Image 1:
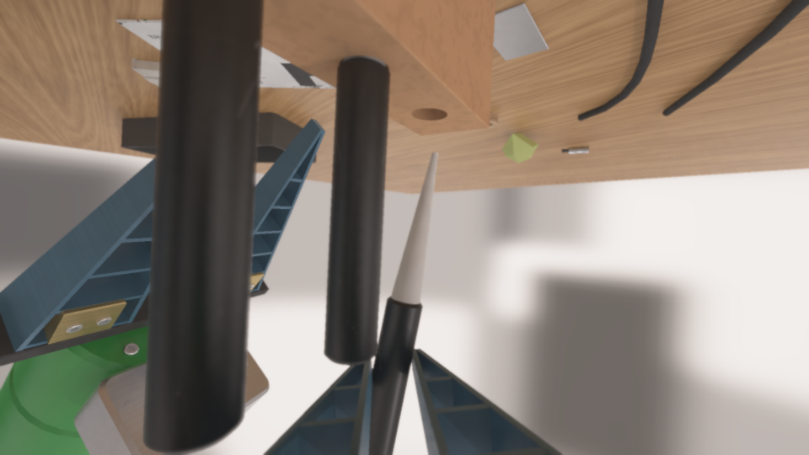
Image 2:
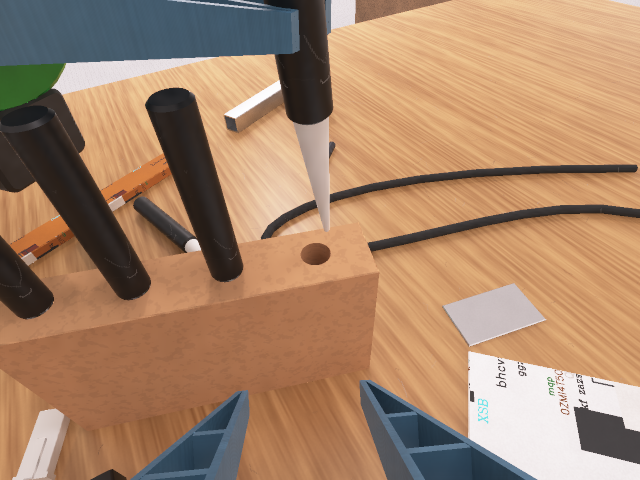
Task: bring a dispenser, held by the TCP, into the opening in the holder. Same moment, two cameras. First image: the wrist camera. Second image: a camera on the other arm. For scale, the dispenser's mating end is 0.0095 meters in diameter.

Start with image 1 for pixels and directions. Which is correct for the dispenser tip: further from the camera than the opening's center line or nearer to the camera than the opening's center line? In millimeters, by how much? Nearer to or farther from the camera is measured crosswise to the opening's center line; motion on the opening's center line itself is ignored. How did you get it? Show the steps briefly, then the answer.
Image 1: tip at (435, 152), opening at (429, 114)
Image 2: tip at (326, 229), opening at (315, 253)
Let g be the gap along the axis, d the offset away from image 1's camera, and s the offset to the right in image 1
s ≈ 2.4 mm
In image 1 it looks 11.4 mm out along the axis: 0.95 g + 0.33 d = 11.4
In image 2 it looks 4.4 mm across the axis (right is positive): 0.95 d + 0.32 s = 4.4
Solving: g = 10.7 mm, d = 3.8 mm
Answer: 3.8 mm further

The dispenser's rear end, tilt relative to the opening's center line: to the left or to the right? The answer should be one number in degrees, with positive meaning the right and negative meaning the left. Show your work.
Tip at (435, 152)
50 mm back along its center line: (403, 307)
If it were straight, that would be at (427, 310)
The difference has a component of 23.7 px to the left
At about 3.15 px/mm, that's 23.7 / 3.15 = 7.5 mm
Its rear end leans asin(7.5 / 50) = 9° that way, so its tip points to the right
Answer: -9

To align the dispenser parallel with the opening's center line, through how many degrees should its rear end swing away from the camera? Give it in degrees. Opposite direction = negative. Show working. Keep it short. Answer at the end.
Tip at (435, 152)
50 mm back along its center line: (403, 307)
If it were straight, that would be at (427, 310)
The difference has a component of 0.7 px nearer to the camera
At about 0.8 px/mm, that's 0.7 / 0.8 = 0.9 mm
Its rear end leans asin(0.9 / 50) = 1° that way, so its tip points further from the camera
Answer: 1
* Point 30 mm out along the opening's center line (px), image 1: (424, 212)
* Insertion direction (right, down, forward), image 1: [0.05, -1.00, 0.00]
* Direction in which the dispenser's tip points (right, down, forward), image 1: [0.20, -0.98, 0.00]
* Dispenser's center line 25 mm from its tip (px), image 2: (319, 177)
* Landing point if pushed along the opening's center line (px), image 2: (327, 250)
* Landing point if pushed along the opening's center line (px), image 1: (436, 119)

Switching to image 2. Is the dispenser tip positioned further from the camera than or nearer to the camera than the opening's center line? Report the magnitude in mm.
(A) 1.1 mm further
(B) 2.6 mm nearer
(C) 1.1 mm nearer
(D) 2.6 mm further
A

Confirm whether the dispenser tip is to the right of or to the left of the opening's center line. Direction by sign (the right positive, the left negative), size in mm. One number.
4.4
